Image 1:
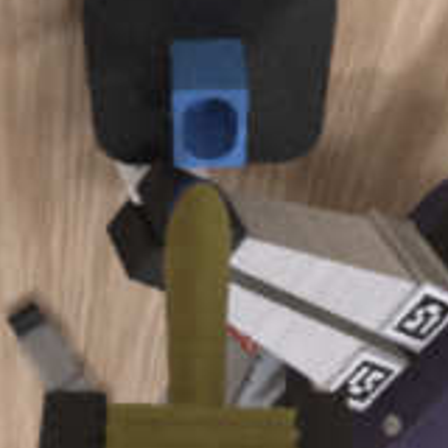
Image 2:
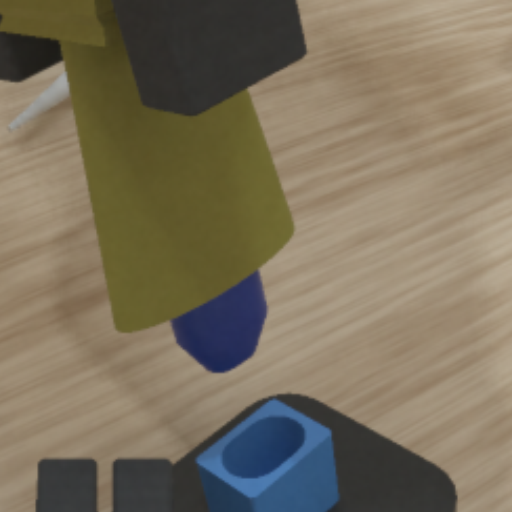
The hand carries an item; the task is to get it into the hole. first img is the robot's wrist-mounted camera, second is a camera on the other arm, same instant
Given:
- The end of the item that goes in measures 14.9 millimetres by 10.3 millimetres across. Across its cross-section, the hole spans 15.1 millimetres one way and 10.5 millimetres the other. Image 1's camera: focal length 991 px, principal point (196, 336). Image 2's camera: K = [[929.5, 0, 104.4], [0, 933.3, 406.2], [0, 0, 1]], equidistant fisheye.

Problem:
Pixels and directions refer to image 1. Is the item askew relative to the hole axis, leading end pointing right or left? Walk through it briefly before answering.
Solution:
Leading end at (196, 195)
50 mm back along its center line: (197, 426)
If it were straight, that would be at (208, 426)
The difference has a component of 11.3 px left
At about 6.79 px/mm, that's 11.3 / 6.79 = 1.7 mm
Its rear end leans asin(1.7 / 50) = 2° that way, so its leading end points right
So: right
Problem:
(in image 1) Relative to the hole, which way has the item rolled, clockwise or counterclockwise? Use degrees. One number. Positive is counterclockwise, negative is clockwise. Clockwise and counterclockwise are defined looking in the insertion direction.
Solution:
-3
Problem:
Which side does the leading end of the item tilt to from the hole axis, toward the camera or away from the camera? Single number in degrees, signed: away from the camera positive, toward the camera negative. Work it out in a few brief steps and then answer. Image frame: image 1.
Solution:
If it were straight, the item would be seen about 42° from end-on
It's seen about 42° from end-on
Its rear end leans 42 - 42 = 0°
So: 0
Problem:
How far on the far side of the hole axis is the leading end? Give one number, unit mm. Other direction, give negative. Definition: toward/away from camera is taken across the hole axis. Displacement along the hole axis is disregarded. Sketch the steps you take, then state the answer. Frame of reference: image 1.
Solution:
Image 1: leading end at (196, 195), hole at (209, 129)
Image 2: leading end at (229, 355), hole at (263, 446)
Let g be the gap along the axis, d the offset away from image 1's camera, and s the offset to the right in image 1
s ≈ -3.1 mm
In image 1 it looks 11.3 mm out along the axis: 0.63 g + 0.78 d + 0.01 s = 11.3
In image 2 it looks 14.2 mm out along the axis: 0.72 g - 0.44 d - 0.53 s = 14.2
Solving: g = 17.6 mm, d = 0.3 mm
So: +0.3
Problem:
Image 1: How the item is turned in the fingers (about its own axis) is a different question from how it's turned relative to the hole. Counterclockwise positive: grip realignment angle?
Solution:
+3°
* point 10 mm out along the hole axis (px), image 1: (212, 164)
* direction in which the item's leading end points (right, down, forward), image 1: [0.00, -0.77, 0.64]
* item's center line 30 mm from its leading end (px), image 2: (183, 178)
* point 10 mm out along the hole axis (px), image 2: (254, 399)
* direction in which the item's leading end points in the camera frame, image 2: [0.28, 0.75, 0.60]
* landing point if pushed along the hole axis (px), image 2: (248, 440)
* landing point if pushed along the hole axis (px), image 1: (193, 132)
